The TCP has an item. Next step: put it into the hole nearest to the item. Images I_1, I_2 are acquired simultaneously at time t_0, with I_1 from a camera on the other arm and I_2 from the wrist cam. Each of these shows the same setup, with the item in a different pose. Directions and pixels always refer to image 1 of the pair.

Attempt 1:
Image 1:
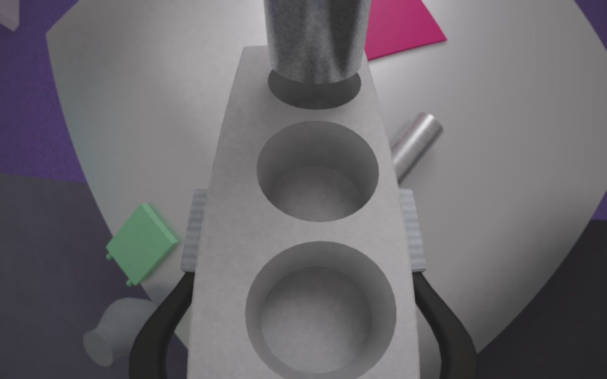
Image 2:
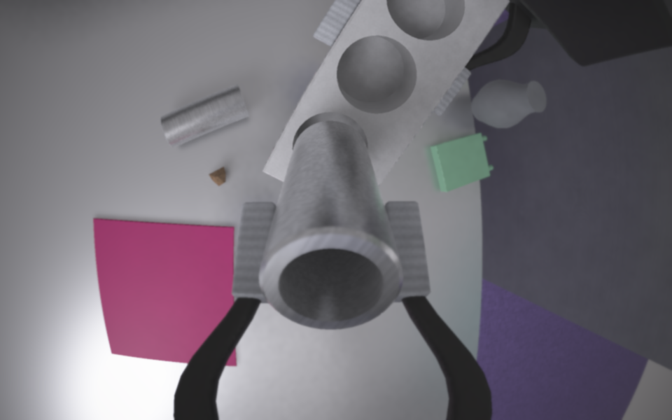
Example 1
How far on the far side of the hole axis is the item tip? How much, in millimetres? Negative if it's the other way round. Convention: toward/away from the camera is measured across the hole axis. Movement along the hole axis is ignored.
0.0
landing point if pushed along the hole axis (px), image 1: (314, 78)
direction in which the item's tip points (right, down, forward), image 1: [0.00, 0.50, 0.87]

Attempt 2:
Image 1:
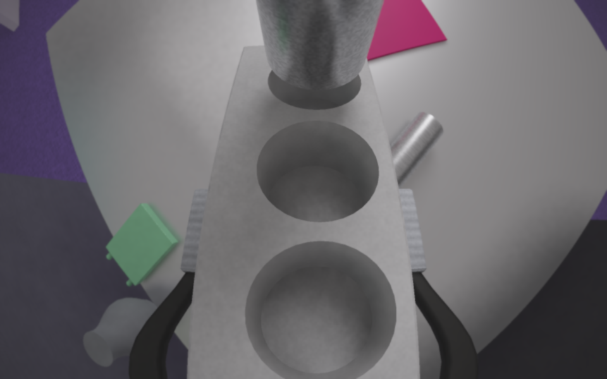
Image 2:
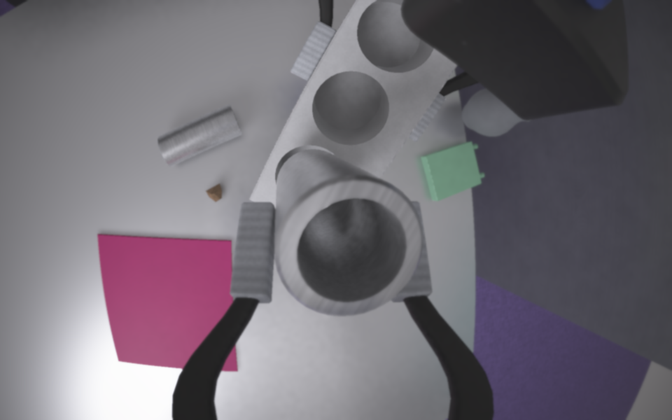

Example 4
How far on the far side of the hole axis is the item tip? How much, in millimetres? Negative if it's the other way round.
-4.1
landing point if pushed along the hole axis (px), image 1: (314, 86)
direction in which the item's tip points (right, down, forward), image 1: [0.00, 0.19, 0.98]

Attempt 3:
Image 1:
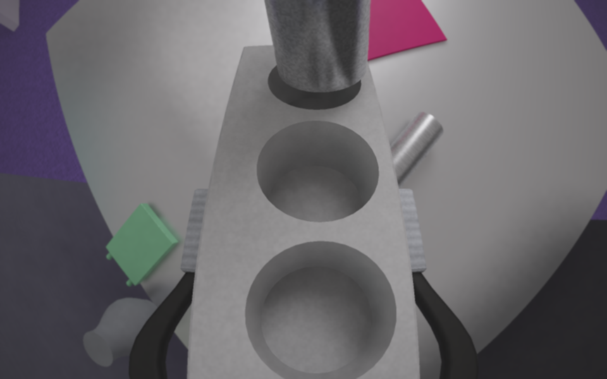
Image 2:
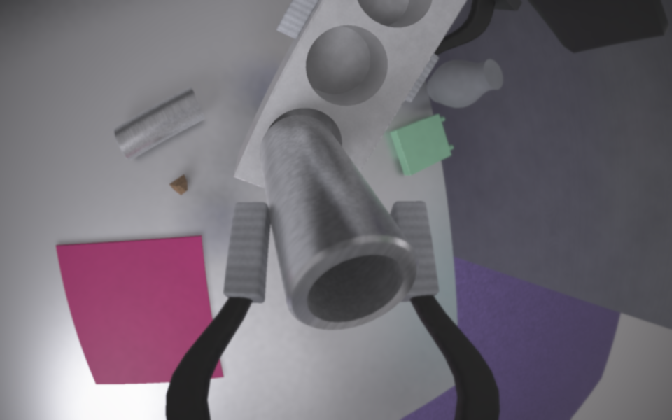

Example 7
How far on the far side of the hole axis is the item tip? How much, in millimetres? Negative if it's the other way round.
1.3
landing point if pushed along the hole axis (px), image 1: (321, 76)
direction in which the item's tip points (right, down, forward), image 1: [0.09, 0.50, 0.86]

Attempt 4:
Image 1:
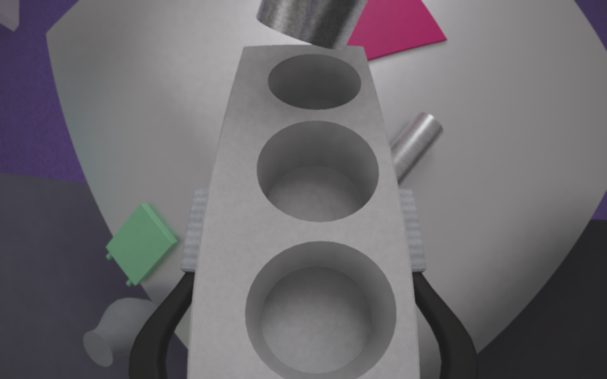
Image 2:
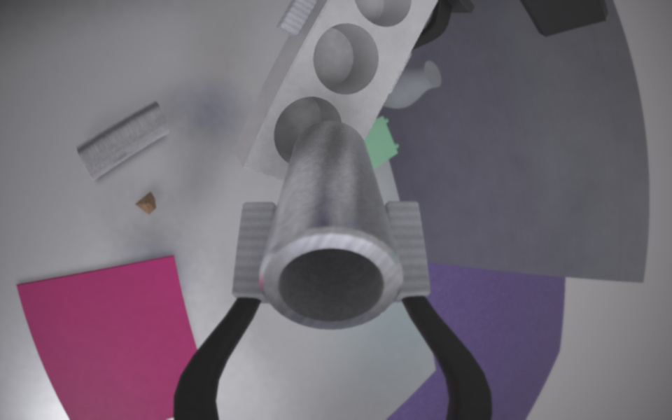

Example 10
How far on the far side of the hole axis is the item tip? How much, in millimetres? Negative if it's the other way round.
3.8
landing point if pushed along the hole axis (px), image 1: (301, 71)
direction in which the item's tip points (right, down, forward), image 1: [-0.35, 0.67, 0.66]
